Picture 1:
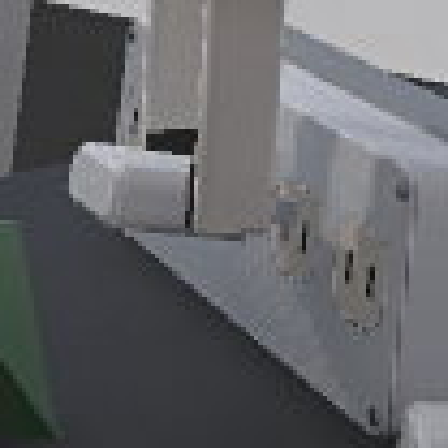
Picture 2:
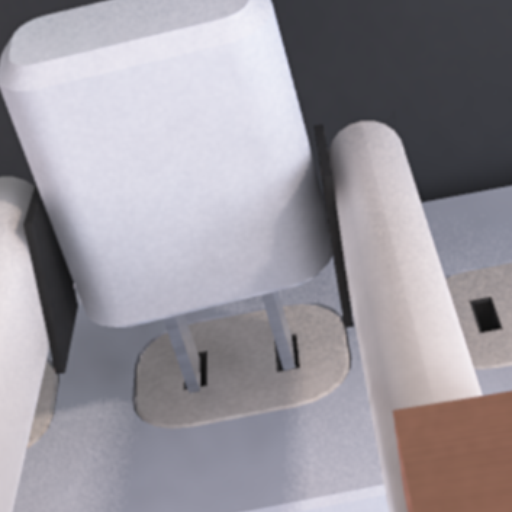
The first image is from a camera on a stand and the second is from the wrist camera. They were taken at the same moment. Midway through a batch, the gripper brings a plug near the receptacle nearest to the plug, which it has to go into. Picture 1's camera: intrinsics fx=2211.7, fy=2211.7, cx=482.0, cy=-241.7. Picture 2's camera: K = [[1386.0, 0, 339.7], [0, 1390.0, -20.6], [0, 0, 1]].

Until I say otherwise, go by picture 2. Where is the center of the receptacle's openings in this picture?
(241, 361)

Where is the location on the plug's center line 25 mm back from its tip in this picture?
(193, 217)

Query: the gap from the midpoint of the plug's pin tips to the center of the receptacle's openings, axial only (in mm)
3

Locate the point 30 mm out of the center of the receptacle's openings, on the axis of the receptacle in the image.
(199, 169)

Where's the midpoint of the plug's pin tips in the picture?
(241, 366)

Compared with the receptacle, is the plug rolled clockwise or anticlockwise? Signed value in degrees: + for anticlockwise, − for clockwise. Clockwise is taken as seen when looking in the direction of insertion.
0.0

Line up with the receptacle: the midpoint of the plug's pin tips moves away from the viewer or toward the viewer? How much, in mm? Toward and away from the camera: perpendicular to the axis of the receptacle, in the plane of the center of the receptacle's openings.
6 mm away

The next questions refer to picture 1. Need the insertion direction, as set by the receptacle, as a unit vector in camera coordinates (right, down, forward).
[0.88, 0.10, 0.47]

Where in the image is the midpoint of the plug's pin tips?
(285, 207)

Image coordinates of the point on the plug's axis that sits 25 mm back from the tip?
(197, 196)

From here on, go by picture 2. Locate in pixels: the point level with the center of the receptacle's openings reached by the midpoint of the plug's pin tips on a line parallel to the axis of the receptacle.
(246, 386)

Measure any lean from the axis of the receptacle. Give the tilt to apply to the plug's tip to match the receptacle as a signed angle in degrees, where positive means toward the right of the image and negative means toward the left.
-4.2°

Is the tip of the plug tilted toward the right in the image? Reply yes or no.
yes

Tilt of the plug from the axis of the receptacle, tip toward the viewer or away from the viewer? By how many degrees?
6.4° away

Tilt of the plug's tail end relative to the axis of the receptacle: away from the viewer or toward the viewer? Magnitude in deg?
6.4° toward

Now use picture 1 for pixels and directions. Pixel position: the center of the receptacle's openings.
(294, 230)

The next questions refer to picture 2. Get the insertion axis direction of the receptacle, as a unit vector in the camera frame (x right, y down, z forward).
[0.16, 0.92, 0.35]

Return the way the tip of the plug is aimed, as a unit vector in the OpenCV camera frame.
[0.21, 0.87, 0.46]

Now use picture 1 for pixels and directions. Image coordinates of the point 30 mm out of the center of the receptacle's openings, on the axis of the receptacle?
(184, 229)

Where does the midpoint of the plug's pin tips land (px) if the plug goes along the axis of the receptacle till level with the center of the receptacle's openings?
(296, 207)

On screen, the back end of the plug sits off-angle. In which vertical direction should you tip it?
Down

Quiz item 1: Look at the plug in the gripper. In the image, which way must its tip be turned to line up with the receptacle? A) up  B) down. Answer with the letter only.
A
